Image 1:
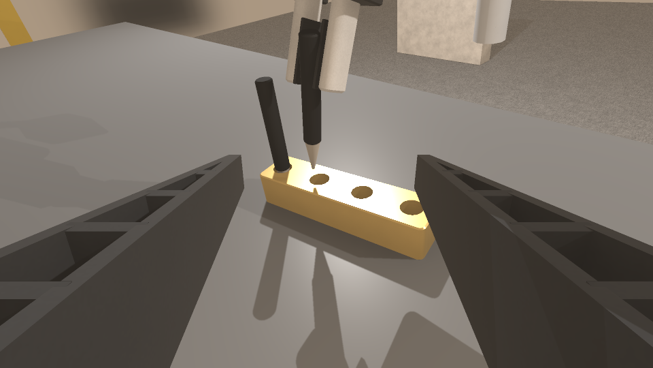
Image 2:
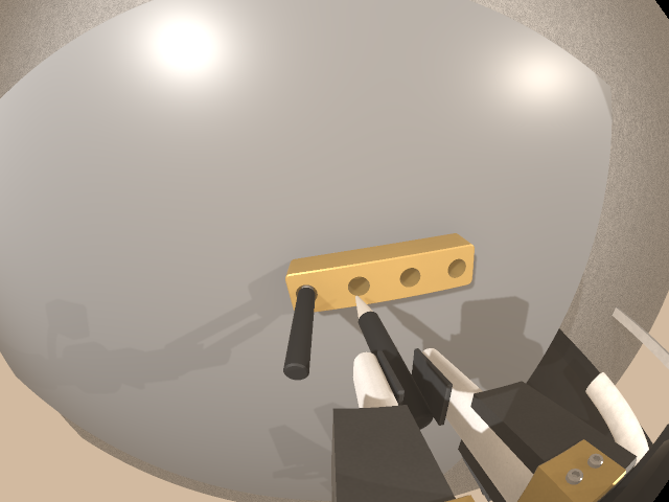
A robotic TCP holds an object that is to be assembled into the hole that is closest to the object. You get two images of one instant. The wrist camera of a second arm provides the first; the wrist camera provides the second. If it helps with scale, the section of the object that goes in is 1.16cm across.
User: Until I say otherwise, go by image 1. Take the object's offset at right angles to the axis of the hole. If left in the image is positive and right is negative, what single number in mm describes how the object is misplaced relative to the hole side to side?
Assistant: +3.5 mm
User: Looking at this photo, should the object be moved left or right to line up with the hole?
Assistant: It should be moved right.
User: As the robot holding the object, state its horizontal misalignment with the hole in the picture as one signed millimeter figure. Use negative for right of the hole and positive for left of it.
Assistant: +3.5 mm
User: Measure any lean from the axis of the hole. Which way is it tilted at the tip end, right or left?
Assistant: left
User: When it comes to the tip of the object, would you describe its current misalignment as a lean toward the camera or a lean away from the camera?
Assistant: Away
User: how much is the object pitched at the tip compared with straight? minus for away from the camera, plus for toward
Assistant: -8°
